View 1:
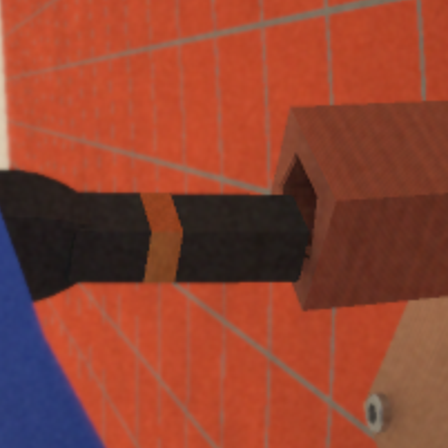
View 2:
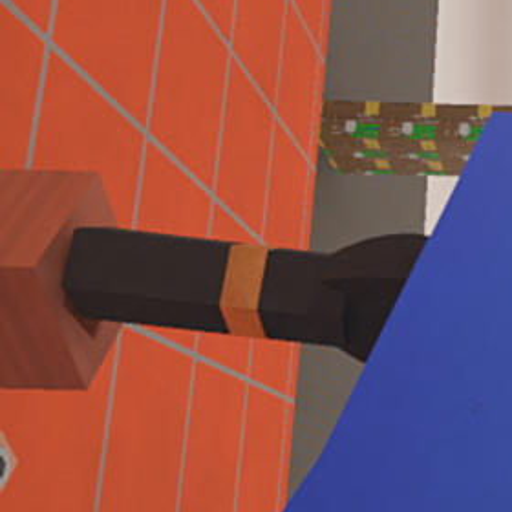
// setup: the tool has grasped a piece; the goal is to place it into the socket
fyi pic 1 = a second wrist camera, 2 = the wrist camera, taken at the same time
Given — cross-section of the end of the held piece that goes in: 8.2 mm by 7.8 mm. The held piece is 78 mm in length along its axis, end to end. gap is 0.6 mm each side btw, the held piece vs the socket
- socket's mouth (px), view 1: x=297, y=208
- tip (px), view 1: x=291, y=240
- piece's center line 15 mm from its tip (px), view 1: x=143, y=240
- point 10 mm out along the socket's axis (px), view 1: x=197, y=215
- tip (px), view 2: x=83, y=267
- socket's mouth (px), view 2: x=93, y=280
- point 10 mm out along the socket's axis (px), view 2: x=208, y=283
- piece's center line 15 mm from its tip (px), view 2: x=264, y=288
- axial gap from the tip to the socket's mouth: 0.6 mm
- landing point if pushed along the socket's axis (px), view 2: x=76, y=267
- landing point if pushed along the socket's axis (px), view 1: x=296, y=240

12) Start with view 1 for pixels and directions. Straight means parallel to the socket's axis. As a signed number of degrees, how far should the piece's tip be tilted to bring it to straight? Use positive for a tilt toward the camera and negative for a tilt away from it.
+5°

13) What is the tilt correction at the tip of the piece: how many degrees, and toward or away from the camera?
5° toward the camera

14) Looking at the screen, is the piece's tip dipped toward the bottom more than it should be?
Yes

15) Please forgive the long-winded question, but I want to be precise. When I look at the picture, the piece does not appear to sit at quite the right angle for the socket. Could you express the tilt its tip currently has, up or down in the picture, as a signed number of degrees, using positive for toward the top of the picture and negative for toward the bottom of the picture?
-4°

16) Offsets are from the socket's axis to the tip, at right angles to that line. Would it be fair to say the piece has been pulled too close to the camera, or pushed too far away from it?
pushed

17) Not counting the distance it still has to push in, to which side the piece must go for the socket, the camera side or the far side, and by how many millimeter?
To the camera side, 0.8 mm.

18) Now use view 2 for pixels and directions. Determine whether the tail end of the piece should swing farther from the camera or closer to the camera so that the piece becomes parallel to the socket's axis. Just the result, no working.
closer

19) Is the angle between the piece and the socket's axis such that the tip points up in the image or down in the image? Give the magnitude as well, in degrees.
5° up

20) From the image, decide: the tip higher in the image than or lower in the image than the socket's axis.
higher

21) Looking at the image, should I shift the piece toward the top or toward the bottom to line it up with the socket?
Shift it toward the bottom of the image.
